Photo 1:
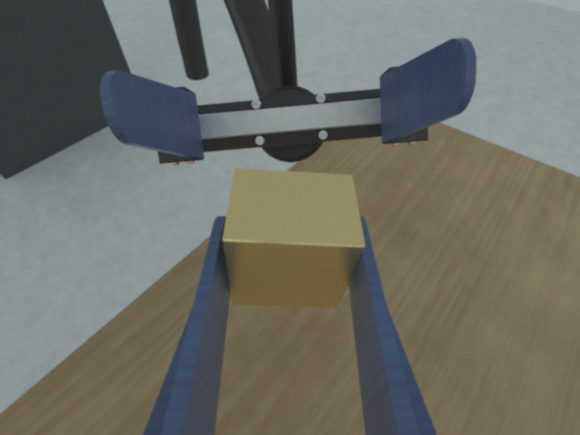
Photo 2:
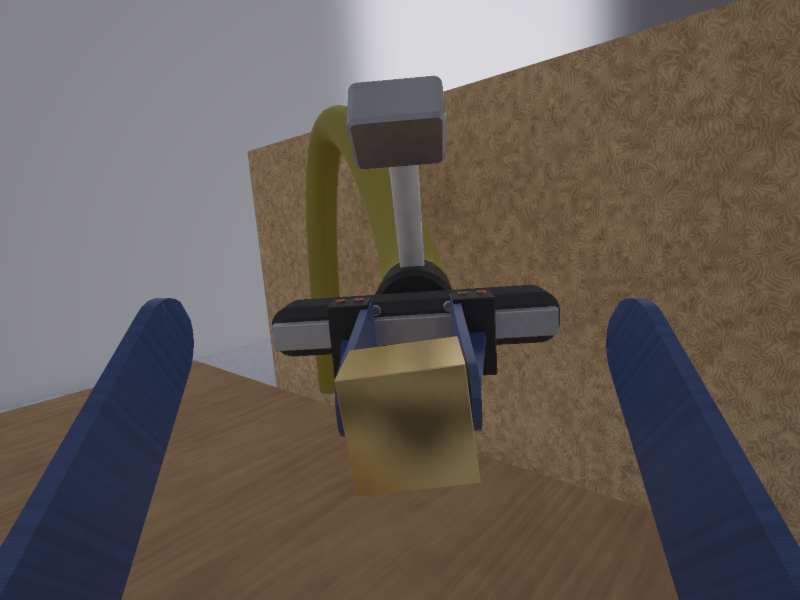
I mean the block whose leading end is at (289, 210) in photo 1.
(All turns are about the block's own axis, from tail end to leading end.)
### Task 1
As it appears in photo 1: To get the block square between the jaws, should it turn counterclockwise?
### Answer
yes
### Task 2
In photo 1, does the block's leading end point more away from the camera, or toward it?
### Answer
away
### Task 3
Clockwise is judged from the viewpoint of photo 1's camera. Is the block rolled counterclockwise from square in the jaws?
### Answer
no
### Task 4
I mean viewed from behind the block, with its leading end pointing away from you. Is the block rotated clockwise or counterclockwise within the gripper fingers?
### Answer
clockwise
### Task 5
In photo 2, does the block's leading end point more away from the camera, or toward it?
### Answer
toward
